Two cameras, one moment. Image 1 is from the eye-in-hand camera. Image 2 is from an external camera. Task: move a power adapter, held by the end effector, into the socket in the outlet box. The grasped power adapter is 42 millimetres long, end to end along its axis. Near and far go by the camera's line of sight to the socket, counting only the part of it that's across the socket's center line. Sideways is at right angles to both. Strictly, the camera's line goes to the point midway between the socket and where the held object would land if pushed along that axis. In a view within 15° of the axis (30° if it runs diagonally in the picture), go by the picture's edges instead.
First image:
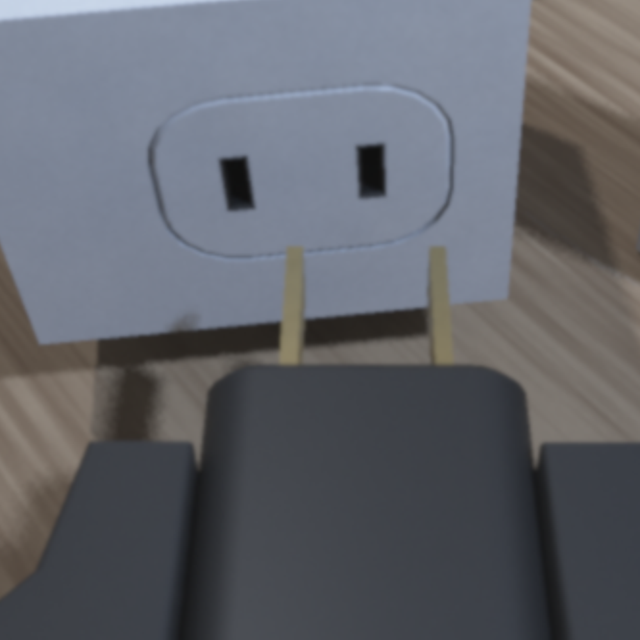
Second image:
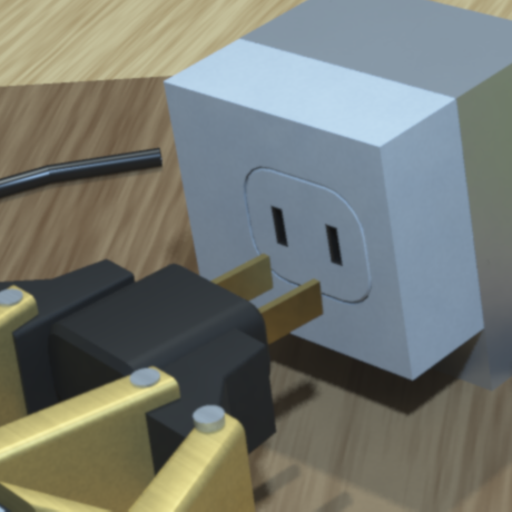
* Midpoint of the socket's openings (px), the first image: [304, 178]
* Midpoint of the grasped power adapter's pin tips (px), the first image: [366, 265]
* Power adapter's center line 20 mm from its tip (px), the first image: [366, 462]
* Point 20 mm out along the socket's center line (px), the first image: [319, 356]
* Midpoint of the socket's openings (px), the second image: [306, 235]
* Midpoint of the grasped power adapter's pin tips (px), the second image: [295, 282]
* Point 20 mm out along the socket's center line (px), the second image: [223, 289]
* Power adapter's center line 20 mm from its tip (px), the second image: [201, 332]
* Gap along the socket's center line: 8.6 mm
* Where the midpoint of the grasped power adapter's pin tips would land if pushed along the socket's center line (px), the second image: [330, 259]
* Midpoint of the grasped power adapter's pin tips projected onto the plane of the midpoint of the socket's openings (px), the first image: [357, 195]
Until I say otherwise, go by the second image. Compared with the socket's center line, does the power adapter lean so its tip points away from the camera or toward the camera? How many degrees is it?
Toward, 3°
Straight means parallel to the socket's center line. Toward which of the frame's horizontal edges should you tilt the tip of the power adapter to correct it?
Toward the top edge
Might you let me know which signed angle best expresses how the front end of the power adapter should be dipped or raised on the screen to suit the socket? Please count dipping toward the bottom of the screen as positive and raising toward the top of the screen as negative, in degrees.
-5°
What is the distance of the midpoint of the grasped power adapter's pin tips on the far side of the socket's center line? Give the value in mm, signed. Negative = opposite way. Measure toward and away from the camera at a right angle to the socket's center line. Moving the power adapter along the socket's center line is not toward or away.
-2.0
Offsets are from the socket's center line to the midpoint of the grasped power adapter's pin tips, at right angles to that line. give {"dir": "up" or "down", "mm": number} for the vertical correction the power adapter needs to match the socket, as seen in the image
{"dir": "up", "mm": 5.5}
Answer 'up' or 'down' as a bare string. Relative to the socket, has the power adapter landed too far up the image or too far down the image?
down
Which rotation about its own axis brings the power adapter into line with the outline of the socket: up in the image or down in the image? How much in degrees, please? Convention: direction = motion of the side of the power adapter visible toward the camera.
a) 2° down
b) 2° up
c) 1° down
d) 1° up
b
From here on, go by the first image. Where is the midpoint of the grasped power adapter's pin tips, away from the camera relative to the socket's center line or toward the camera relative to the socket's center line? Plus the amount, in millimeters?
Away, 3.2 mm
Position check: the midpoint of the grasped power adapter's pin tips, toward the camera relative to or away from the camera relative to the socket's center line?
Away
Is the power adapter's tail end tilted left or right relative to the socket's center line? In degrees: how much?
Left, 5°
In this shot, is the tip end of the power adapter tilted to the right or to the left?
It's tilted to the right.
